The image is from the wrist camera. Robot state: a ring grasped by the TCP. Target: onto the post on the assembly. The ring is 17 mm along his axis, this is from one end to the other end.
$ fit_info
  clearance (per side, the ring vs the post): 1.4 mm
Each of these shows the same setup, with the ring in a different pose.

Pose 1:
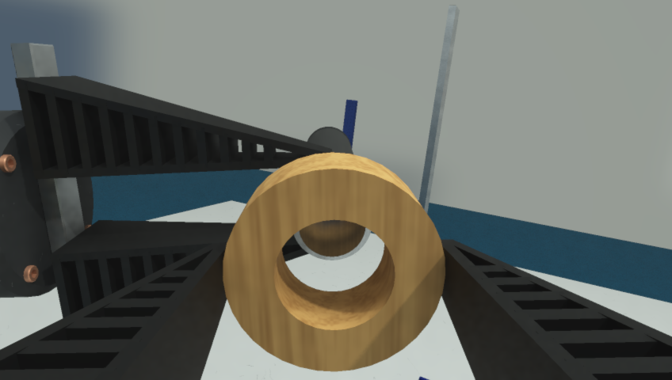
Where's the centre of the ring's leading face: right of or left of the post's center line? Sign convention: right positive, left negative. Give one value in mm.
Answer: 0.0
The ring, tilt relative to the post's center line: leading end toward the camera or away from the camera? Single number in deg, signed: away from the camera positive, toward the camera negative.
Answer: 0.0
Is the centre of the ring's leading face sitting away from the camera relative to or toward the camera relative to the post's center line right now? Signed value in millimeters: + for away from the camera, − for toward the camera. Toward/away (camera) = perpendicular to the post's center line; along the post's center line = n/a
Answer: 0.0
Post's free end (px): (332, 225)
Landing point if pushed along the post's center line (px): (332, 225)
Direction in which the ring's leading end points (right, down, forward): [-0.02, -0.27, 0.96]

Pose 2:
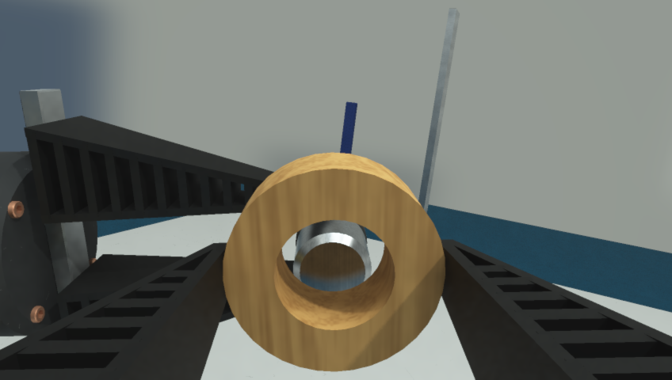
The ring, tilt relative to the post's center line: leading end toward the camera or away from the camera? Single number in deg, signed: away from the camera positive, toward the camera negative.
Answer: 0.0
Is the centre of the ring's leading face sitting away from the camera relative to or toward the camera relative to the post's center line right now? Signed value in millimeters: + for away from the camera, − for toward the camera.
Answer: -13.9
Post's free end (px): (332, 272)
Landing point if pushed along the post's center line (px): (332, 226)
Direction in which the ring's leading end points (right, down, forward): [-0.02, -0.27, 0.96]

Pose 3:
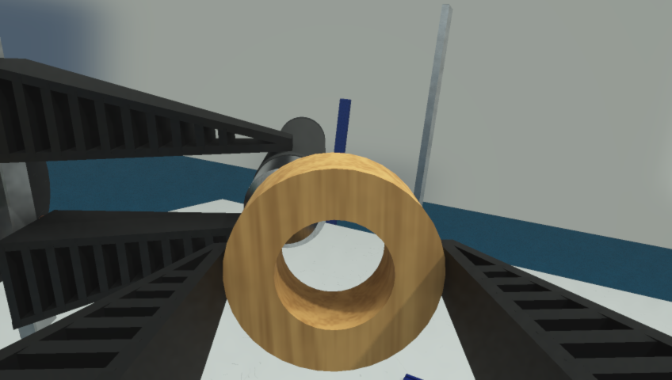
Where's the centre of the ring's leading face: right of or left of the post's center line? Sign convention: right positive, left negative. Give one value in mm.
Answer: 12.8
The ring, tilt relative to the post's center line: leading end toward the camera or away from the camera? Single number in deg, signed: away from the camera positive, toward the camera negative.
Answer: 0.0
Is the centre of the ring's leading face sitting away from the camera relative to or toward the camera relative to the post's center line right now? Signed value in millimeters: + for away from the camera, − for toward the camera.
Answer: 4.4
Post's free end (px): (285, 211)
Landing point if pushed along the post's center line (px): (331, 230)
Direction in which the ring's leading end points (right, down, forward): [-0.02, -0.27, 0.96]

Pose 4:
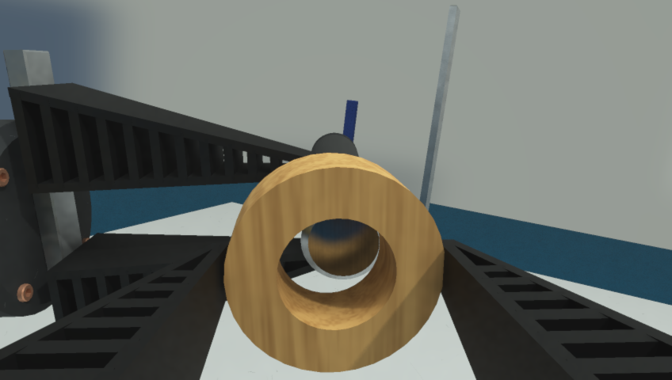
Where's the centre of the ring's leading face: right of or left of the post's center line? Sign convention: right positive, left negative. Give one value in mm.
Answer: -3.7
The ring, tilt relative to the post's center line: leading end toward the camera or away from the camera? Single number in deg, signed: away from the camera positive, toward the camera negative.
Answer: 0.8
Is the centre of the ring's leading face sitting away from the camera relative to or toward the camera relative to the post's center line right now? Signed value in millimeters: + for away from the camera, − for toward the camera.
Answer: -2.2
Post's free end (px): (343, 243)
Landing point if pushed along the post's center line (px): (328, 236)
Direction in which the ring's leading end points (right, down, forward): [-0.11, -0.25, 0.96]

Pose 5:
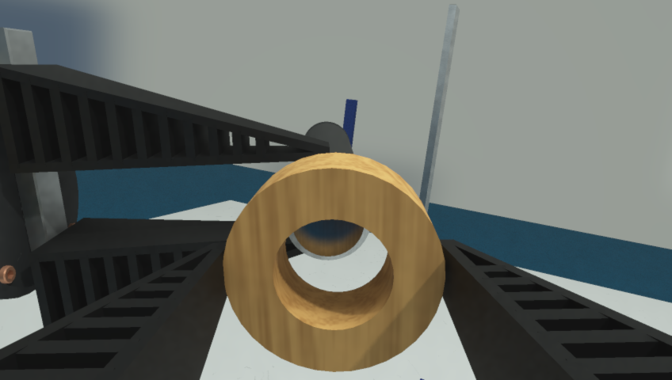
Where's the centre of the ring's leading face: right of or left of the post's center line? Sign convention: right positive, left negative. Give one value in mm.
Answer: 1.8
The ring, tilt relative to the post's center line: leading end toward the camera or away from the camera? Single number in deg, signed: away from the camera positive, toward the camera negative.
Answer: 0.6
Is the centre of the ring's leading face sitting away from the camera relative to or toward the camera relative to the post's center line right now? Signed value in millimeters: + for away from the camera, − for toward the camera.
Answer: 3.7
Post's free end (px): (328, 223)
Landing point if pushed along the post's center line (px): (335, 236)
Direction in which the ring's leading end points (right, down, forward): [0.05, -0.26, 0.96]

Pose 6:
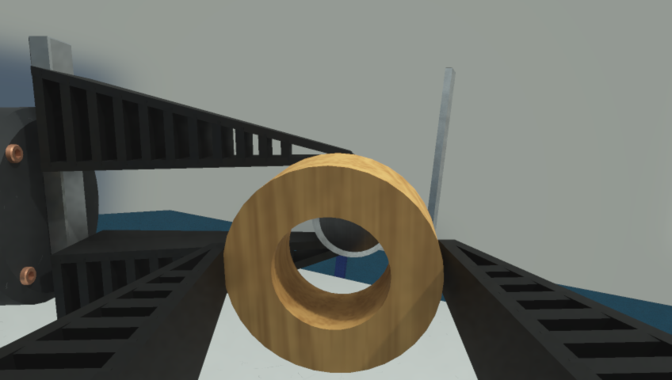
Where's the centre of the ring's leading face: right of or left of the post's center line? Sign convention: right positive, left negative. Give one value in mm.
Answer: -4.2
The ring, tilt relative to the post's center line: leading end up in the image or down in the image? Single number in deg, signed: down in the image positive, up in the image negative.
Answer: -5.2
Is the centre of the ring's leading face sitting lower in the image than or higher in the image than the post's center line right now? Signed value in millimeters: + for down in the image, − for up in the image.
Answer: 6.1
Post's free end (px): (355, 217)
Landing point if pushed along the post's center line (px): (338, 240)
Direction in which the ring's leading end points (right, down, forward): [0.13, -0.23, 0.97]

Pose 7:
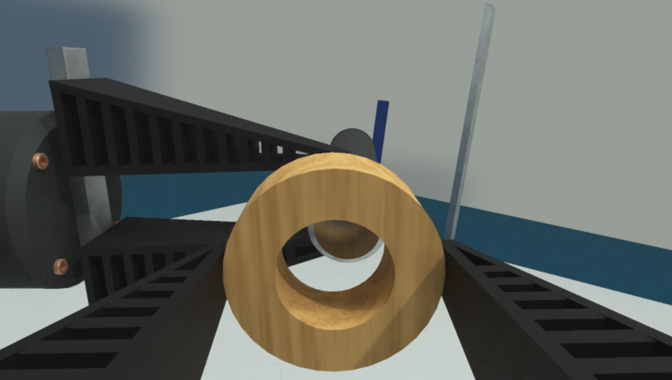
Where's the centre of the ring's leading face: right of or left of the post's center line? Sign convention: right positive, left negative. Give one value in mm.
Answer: -3.3
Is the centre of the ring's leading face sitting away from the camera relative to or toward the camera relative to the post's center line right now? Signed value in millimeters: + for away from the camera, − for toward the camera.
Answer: -0.5
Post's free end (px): (347, 228)
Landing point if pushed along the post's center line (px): (335, 225)
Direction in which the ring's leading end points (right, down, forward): [-0.02, -0.27, 0.96]

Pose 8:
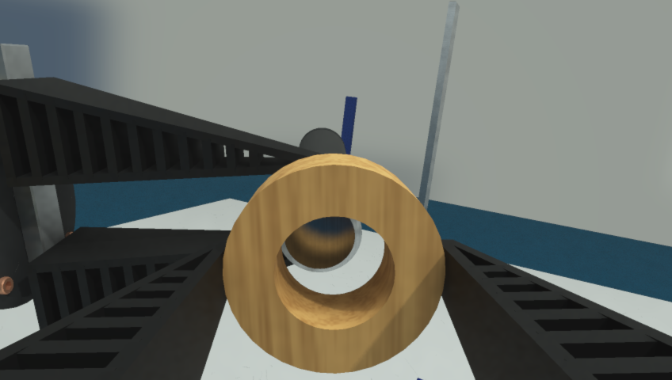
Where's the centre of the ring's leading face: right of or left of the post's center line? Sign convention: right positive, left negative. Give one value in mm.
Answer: 3.4
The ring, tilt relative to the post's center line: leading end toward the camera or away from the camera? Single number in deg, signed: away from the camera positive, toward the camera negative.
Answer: 3.7
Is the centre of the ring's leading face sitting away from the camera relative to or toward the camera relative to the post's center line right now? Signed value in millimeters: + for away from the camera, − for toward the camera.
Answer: -0.2
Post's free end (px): (319, 236)
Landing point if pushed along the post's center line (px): (332, 235)
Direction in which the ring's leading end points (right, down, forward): [-0.02, -0.21, 0.98]
